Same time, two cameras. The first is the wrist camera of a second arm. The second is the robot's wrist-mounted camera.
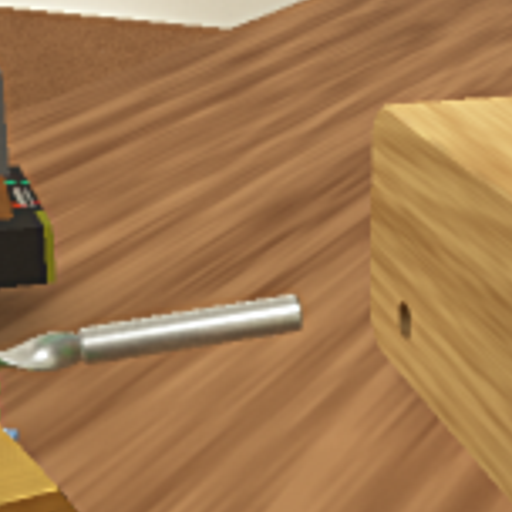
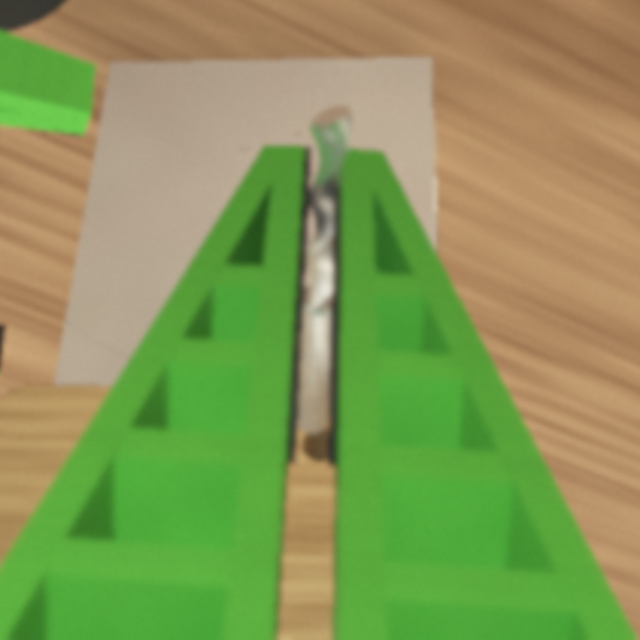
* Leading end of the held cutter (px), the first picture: (300, 312)
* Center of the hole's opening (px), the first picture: (405, 320)
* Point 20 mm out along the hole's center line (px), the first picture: (230, 340)
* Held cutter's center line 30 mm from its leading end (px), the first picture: (24, 356)
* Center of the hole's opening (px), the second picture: (319, 444)
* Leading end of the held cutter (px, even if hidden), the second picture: (311, 419)
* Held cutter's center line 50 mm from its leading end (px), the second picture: (330, 138)
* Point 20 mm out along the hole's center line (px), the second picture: (304, 368)
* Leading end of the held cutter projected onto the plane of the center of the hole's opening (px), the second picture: (319, 462)
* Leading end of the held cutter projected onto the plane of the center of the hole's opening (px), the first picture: (405, 301)
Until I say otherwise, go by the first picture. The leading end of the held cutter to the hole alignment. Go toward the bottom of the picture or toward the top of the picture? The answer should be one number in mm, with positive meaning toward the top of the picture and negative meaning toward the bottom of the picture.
-2.2
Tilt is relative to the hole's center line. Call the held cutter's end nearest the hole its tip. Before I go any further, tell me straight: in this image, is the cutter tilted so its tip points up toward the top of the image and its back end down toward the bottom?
Yes
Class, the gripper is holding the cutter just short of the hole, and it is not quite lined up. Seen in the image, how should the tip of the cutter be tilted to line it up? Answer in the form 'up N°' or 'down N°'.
down 3°
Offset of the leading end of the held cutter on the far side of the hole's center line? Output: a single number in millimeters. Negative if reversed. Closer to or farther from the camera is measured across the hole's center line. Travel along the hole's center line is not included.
-0.8
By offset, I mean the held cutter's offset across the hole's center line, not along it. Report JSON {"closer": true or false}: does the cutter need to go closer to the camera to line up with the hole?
{"closer": false}
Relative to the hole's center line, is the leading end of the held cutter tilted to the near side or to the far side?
Near side
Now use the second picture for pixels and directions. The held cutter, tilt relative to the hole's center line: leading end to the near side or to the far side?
Near side
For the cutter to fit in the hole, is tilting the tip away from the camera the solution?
Yes
